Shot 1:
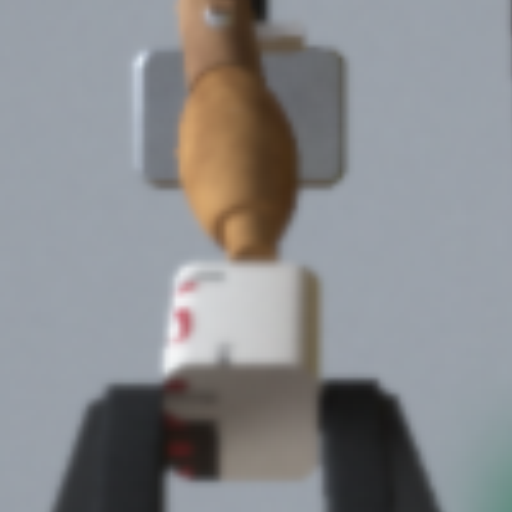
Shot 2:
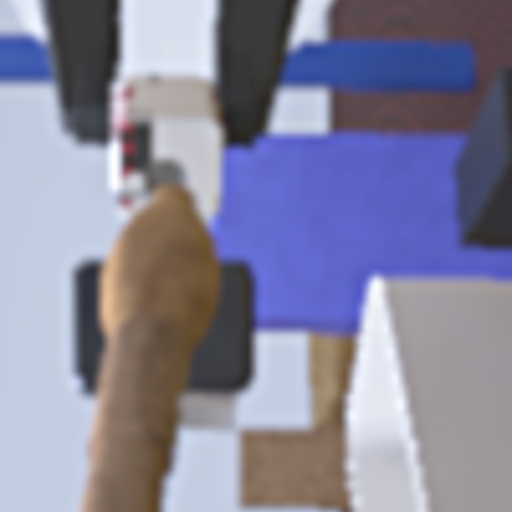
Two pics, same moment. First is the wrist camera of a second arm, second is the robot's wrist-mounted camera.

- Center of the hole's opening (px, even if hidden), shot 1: [242, 312]
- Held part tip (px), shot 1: [255, 260]
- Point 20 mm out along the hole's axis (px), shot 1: [250, 205]
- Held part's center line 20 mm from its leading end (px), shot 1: [236, 147]
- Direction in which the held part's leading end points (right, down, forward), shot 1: [0.14, 0.71, -0.69]
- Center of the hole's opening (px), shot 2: [164, 178]
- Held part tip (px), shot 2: [175, 200]
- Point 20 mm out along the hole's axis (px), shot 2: [171, 244]
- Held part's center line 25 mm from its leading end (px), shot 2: [155, 317]
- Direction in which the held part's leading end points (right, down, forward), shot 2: [0.11, -0.71, 0.69]
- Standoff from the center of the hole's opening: 13.8 mm
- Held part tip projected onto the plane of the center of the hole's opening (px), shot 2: [170, 157]
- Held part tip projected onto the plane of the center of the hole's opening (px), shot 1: [249, 337]
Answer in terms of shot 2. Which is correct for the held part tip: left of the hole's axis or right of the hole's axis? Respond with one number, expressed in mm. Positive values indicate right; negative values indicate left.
1.2
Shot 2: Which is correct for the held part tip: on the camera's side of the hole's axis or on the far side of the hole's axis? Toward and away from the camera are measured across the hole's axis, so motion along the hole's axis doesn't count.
Camera's side
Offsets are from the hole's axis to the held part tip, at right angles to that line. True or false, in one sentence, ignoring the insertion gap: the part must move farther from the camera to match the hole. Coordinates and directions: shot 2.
True, it must move farther from the camera.
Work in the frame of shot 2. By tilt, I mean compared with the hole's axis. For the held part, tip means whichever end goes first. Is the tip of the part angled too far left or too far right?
Too far right
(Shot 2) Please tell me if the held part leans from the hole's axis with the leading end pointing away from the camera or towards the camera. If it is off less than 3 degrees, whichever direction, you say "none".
Towards
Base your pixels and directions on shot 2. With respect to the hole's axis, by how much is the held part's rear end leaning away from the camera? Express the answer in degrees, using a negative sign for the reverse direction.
8
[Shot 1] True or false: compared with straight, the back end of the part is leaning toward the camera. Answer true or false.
true
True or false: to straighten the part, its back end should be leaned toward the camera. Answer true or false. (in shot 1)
false
